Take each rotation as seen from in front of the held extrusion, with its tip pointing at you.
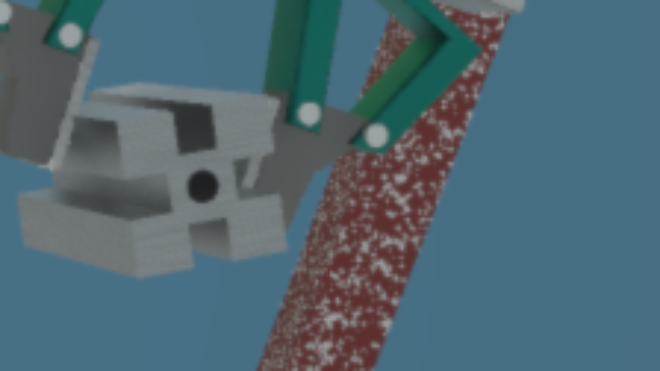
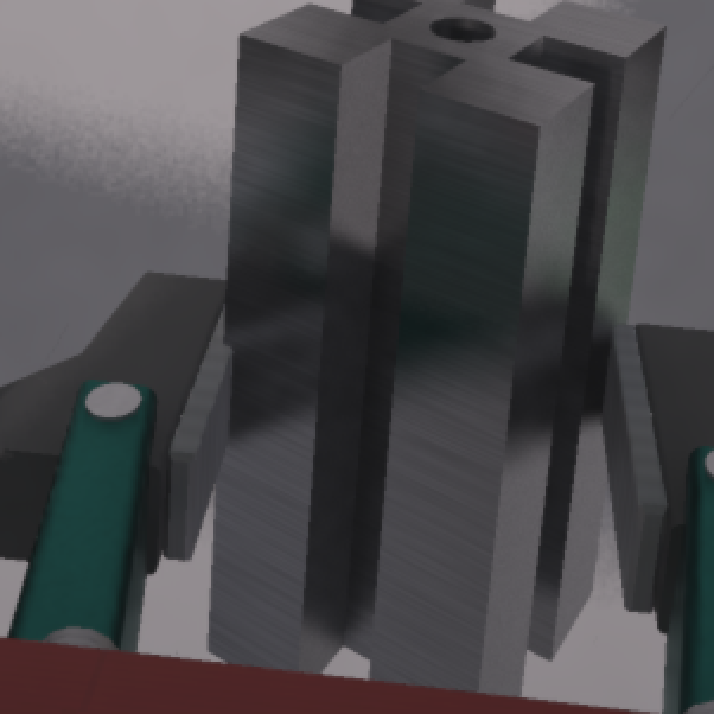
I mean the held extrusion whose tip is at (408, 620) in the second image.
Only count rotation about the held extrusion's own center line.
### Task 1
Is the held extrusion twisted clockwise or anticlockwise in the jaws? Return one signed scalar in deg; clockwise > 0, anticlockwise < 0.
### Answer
-27
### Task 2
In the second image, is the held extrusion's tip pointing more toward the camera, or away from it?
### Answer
Away
